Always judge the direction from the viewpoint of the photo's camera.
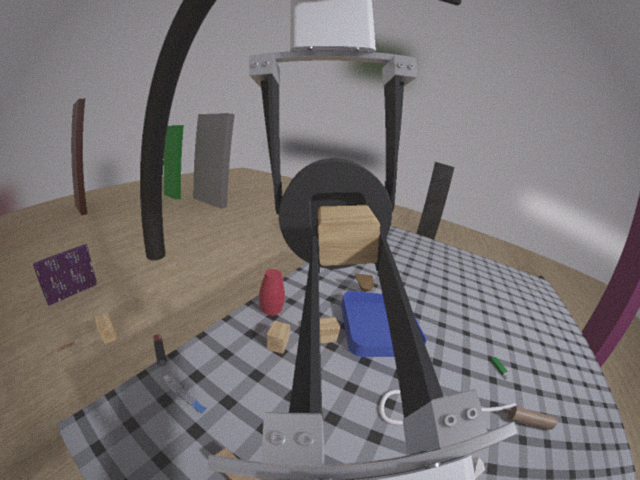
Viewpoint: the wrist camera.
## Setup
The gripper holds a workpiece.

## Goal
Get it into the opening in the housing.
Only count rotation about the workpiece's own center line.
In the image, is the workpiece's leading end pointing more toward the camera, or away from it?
Away
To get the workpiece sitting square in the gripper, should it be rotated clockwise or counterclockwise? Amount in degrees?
0°
